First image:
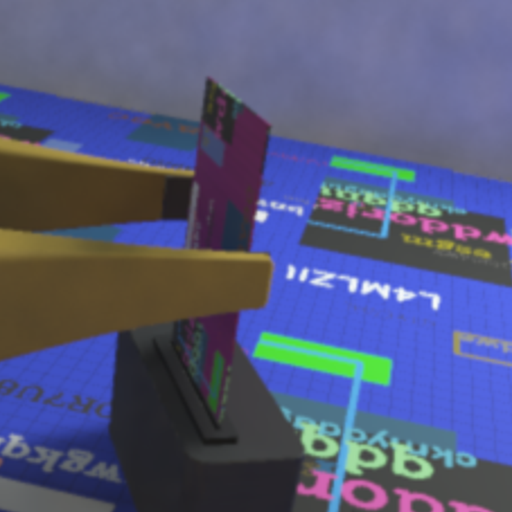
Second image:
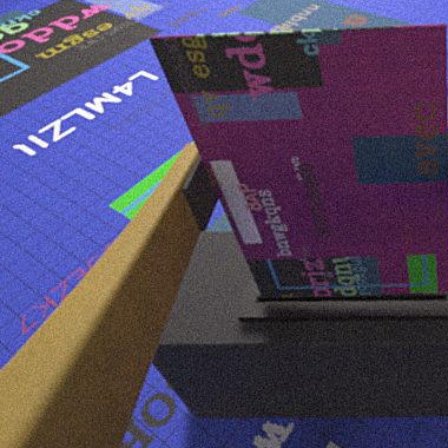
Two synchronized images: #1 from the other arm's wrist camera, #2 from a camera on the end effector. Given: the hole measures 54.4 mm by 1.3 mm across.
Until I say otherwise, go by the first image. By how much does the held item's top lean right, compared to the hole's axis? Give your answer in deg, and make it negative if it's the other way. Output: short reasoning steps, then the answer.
Tip at (195, 378)
50 mm back along its center line: (217, 225)
If it were straight, that would be at (216, 226)
The difference has a component of 1.2 px right
At about 3.51 px/mm, that's 1.2 / 3.51 = 0.3 mm
Its top leans asin(0.3 / 50) = 0° that way
Final answer: 0
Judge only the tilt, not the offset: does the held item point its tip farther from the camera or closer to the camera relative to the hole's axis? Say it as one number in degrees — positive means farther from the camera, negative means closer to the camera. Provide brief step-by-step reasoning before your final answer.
Tip at (195, 378)
50 mm back along its center line: (217, 225)
If it were straight, that would be at (216, 226)
The difference has a component of 2.1 px farther from the camera
At about 1.24 px/mm, that's 2.1 / 1.24 = 1.7 mm
Its top leans asin(1.7 / 50) = 2° that way, so its tip points closer to the camera
Final answer: -2
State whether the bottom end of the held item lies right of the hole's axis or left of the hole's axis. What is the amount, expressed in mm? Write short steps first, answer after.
Tip at (195, 378), hole at (192, 381)
Gap along the axis ≈ 2.1 mm
Pushed straight in, it lands at (194, 383)
Its miss has a component of 1.8 px right
Scale that way ≈ 3.21 px/mm
Offset = 1.8 / 3.21 = 0.6 mm
Final answer: 0.6 mm right
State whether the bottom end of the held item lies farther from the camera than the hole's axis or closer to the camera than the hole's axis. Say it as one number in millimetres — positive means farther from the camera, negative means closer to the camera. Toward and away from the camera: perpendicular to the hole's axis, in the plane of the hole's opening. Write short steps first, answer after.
The first image: tip at (195, 378), hole at (192, 381)
The second image: tip at (356, 293), hole at (351, 298)
Let g be the gap along the axis, d the offset away from the first image's camera, and s the offset to the right in the first image
s ≈ 0.6 mm
In the first image it looks 1.1 mm out along the axis: 0.87 g + 0.49 d = 1.1
In the second image it looks 1.4 mm across the axis (right is positive): -0.81 d + 0.59 s = 1.4
Solving: g = 2.0 mm, d = -1.3 mm
Final answer: -1.3
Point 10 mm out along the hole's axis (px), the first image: (196, 353)
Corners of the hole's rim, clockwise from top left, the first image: (170, 341), (173, 341), (218, 426), (214, 427)
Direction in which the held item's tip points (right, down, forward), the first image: [-0.14, 0.87, 0.47]
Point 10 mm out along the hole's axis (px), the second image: (348, 278)
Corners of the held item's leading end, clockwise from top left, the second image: (267, 294), (445, 290), (446, 293), (266, 297)
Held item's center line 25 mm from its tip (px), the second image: (343, 239)
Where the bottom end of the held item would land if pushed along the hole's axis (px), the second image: (356, 297)
